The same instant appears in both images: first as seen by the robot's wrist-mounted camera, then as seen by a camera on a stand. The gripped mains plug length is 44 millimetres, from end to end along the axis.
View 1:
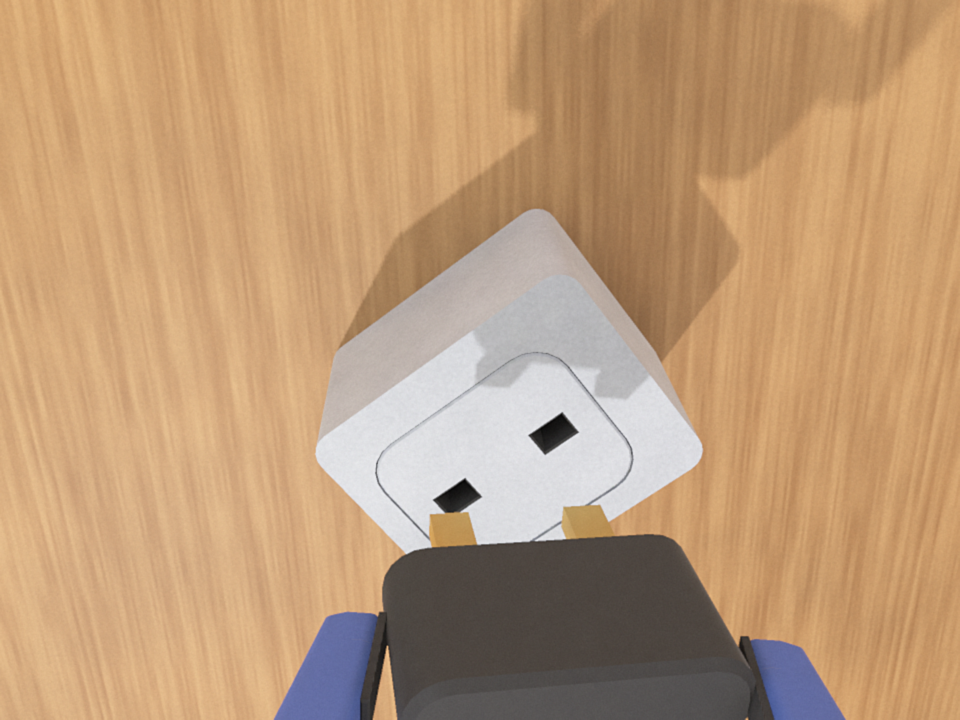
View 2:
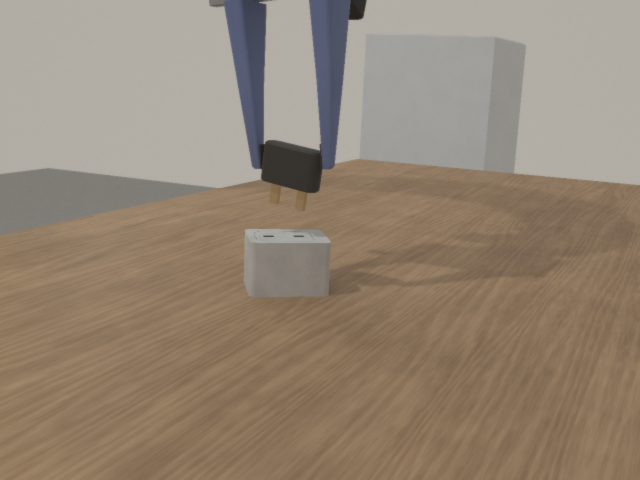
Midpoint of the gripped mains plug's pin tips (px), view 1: (514, 517)
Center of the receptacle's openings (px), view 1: (504, 466)
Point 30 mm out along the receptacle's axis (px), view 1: (518, 564)
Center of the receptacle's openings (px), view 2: (283, 236)
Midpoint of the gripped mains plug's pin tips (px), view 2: (286, 206)
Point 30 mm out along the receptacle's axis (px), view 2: (285, 195)
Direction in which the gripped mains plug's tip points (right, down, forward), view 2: [-0.14, 0.95, 0.28]
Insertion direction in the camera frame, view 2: [-0.04, 0.98, 0.21]
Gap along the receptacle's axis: 21 mm
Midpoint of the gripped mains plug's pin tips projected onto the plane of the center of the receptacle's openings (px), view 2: (285, 235)
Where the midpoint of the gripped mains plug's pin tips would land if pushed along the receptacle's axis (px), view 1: (505, 452)
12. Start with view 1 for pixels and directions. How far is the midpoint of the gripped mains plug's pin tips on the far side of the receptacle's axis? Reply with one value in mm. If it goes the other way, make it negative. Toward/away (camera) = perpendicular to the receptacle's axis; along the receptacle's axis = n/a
-3
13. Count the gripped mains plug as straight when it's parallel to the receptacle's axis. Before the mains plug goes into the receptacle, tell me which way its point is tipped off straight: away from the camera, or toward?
Toward
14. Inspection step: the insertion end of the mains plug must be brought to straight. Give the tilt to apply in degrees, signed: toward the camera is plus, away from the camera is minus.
-3°
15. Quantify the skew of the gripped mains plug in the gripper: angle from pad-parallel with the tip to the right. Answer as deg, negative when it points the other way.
-12
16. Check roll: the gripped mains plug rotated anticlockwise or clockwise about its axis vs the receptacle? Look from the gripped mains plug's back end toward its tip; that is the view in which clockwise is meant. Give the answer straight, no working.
Clockwise
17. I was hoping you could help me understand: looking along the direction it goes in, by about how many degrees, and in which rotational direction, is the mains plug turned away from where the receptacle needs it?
40° clockwise
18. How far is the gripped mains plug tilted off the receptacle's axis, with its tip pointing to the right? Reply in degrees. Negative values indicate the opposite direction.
-7
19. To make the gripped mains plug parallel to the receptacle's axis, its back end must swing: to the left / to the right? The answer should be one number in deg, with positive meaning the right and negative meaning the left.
-7
